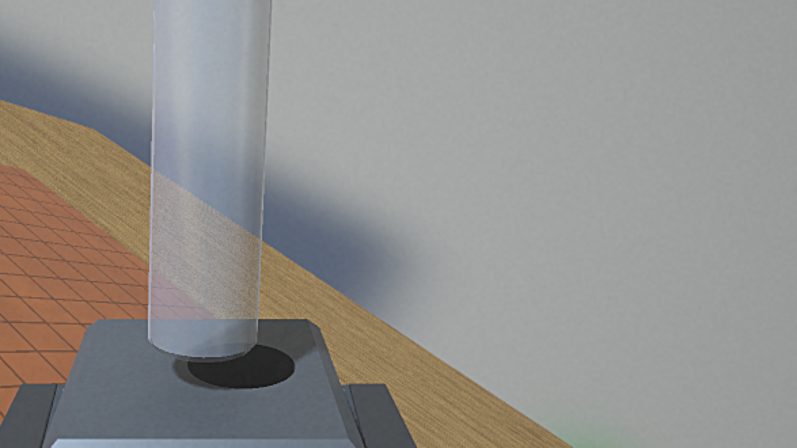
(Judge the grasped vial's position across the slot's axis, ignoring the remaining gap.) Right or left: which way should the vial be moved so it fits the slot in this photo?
right
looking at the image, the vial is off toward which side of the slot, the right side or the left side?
the left side
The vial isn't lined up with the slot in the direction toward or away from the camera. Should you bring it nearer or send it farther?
Farther
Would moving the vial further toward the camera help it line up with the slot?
No
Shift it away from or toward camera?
Away
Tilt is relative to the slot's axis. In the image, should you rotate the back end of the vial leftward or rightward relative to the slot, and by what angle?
Leftward, 2°
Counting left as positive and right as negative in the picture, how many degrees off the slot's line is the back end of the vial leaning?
-2°
